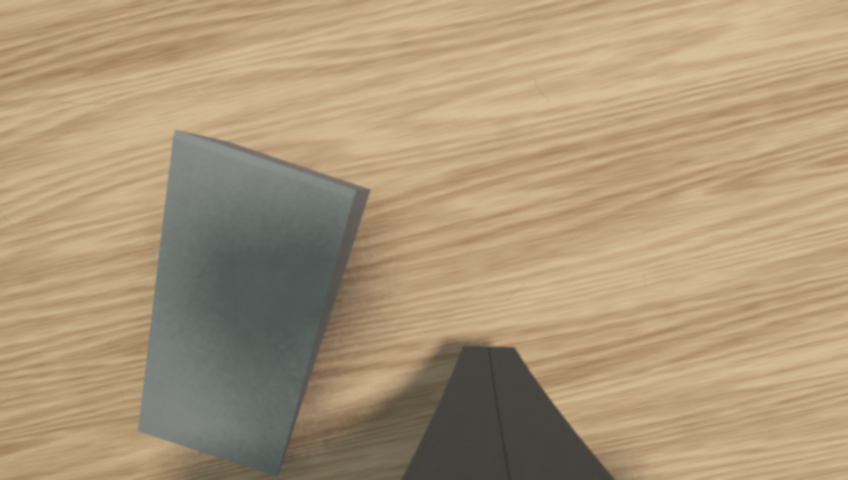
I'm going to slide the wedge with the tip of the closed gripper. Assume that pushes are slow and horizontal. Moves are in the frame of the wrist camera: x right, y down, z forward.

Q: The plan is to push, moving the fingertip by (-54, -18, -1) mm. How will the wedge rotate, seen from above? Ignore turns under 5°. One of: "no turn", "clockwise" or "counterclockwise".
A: no turn

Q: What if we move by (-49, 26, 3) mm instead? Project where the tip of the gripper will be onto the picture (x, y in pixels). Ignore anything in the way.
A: (307, 452)
